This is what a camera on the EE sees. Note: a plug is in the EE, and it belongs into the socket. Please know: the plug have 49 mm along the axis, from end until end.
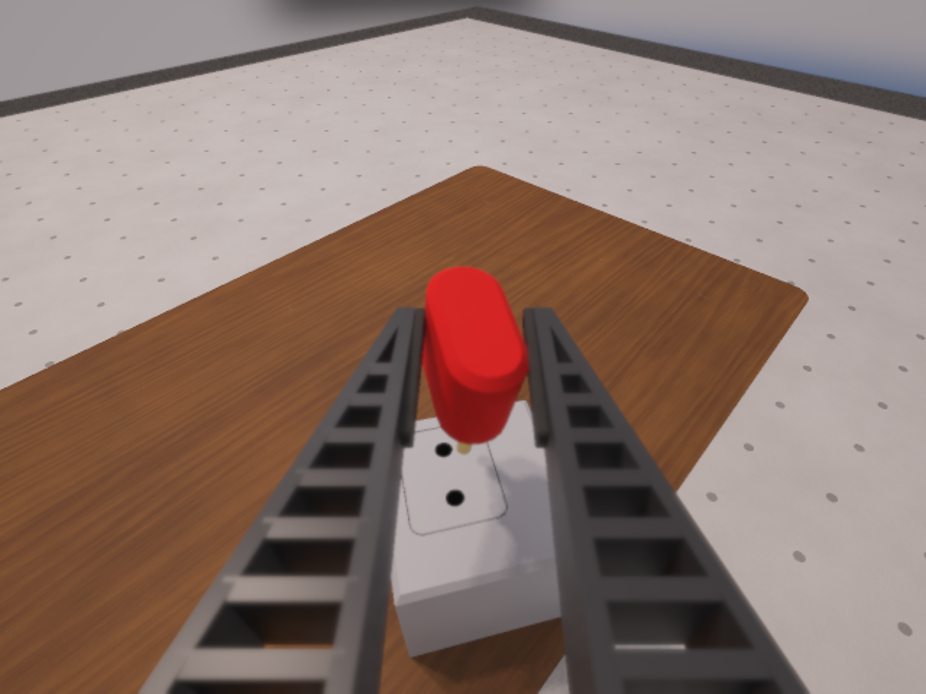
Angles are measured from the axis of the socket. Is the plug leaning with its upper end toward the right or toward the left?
Its upper end is leaning toward the right.
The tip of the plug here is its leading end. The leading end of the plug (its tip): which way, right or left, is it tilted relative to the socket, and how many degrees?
Left, 7°
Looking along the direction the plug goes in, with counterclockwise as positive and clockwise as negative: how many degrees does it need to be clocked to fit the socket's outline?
-3°
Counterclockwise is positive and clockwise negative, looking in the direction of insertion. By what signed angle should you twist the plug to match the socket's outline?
-3°
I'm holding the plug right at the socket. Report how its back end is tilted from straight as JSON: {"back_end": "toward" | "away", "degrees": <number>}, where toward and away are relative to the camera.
{"back_end": "toward", "degrees": 11}
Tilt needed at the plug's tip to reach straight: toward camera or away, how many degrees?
Toward, 11°
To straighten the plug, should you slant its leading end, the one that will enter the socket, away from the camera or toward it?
toward
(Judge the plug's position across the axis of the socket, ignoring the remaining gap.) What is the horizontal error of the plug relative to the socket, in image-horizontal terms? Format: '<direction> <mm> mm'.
right 2.8 mm
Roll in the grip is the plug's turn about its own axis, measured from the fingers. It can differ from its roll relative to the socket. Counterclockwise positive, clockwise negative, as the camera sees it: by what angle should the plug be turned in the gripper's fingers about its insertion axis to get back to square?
-16°
